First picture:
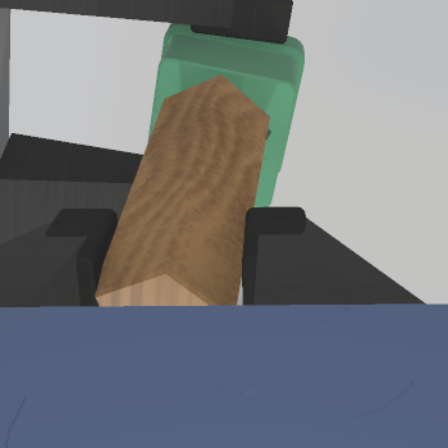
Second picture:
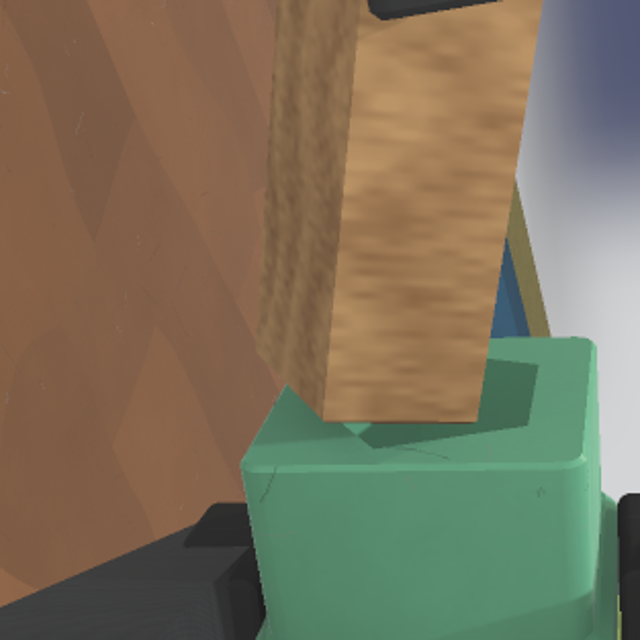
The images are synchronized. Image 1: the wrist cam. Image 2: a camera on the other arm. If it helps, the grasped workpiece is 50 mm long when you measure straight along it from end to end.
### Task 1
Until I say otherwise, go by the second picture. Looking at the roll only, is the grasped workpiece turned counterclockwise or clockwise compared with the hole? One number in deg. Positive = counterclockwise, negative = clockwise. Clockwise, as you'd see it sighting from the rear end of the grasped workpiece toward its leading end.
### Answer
2
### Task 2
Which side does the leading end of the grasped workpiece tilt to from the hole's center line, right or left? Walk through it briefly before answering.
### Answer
Leading end at [381, 377]
20 mm back along its center line: [408, 134]
If it were straight, that would be at [351, 127]
The difference has a component of 56.2 px right
At about 13.81 px/mm, that's 56.2 / 13.81 = 4.1 mm
Its rear end leans asin(4.1 / 20) = 12° that way, so its leading end points left
Final answer: Left
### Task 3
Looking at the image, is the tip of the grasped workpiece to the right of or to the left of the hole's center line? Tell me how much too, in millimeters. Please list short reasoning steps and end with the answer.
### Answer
Leading end at [381, 377], hole at [433, 395]
Gap along the axis ≈ 1.9 mm
Pushed straight in, it lands at [383, 399]
Its miss has a component of 49.6 px left
Scale that way ≈ 12.41 px/mm
Offset = 49.6 / 12.41 = 4.0 mm
Final answer: Left, 4.0 mm
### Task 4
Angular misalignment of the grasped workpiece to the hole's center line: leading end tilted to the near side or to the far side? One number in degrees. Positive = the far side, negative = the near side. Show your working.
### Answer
If it were straight, the grasped workpiece would be seen about 67° from end-on
It's seen about 63° from end-on
Its rear end leans 67 - 63 = 4° to the near side, so its leading end points to the far side
Final answer: 4
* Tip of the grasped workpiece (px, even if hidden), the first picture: [216, 120]
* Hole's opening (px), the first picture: [217, 137]
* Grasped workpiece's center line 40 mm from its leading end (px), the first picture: [174, 273]
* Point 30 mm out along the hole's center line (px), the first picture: [198, 212]
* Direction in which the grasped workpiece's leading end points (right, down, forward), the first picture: [0.10, -0.63, 0.77]
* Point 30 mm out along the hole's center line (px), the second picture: [395, 9]
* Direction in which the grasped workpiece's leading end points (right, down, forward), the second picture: [-0.18, 0.85, 0.49]
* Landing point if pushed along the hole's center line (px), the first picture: [217, 116]
